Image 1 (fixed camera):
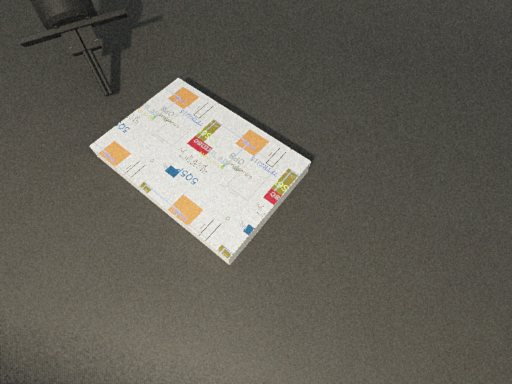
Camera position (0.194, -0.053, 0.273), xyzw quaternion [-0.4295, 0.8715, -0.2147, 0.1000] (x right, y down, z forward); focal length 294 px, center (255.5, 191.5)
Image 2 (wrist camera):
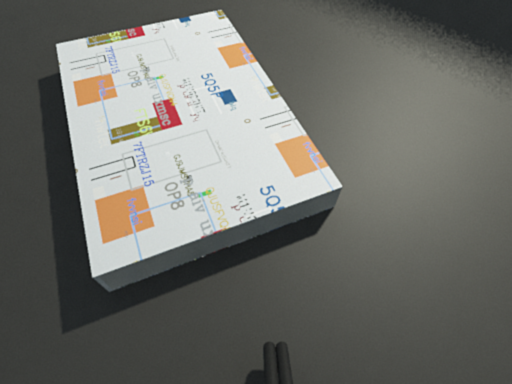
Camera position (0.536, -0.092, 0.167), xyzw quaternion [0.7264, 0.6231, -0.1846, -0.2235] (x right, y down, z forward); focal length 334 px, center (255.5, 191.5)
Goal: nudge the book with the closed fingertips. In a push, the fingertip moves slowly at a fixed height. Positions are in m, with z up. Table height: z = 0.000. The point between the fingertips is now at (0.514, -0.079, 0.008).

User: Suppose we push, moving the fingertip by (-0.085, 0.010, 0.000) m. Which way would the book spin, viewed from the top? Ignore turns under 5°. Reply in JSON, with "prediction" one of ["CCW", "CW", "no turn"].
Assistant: {"prediction": "CCW"}
